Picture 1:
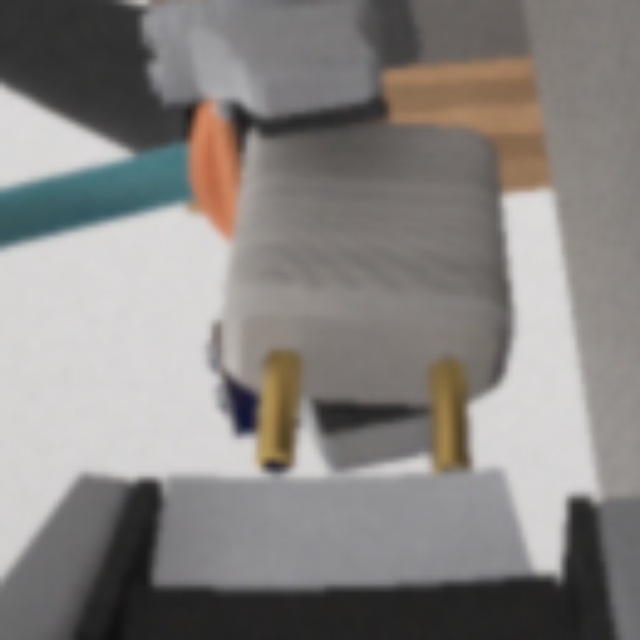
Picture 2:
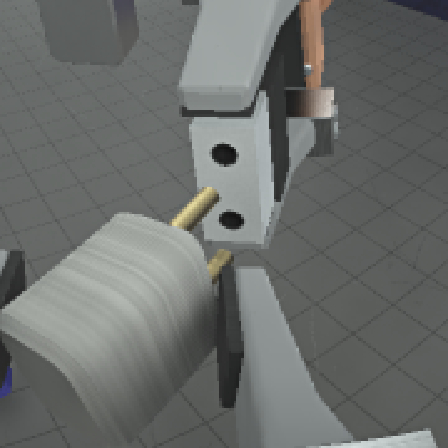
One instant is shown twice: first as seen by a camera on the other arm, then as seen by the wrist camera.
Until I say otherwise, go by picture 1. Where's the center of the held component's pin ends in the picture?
(363, 472)
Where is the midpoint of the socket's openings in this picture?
(337, 526)
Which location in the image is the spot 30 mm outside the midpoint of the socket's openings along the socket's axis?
(326, 374)
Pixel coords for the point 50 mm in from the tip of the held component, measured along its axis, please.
(370, 172)
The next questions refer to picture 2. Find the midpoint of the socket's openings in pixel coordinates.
(228, 189)
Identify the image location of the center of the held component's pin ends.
(219, 225)
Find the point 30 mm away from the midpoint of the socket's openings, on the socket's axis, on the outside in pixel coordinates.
(192, 280)
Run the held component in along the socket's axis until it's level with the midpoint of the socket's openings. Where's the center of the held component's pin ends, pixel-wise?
(229, 199)
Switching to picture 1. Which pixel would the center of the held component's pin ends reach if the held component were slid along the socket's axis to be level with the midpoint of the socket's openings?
(369, 525)
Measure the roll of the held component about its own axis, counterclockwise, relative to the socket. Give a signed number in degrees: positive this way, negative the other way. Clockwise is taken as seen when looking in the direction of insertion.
3
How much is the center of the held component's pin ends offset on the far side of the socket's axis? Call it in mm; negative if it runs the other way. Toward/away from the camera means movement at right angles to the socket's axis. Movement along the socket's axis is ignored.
0.1
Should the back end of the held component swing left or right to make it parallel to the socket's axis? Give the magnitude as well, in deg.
Left, 5 deg
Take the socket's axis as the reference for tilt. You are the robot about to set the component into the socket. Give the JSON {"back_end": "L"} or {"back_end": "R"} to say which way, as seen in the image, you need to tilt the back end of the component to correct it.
{"back_end": "L"}
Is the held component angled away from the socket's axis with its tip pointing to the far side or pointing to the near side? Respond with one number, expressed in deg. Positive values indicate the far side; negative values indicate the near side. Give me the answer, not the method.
19
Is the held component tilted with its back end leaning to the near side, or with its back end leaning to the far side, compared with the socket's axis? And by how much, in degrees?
Near side, 19 deg
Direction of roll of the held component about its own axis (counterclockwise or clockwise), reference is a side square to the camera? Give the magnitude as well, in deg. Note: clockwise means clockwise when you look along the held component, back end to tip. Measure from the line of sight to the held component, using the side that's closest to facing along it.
Counterclockwise, 2 deg
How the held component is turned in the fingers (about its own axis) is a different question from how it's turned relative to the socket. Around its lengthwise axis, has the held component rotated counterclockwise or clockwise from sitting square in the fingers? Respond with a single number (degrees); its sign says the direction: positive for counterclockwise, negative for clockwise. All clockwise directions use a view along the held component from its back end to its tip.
17
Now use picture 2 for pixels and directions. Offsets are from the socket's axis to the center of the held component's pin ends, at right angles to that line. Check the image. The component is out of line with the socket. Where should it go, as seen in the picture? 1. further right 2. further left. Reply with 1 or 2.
2
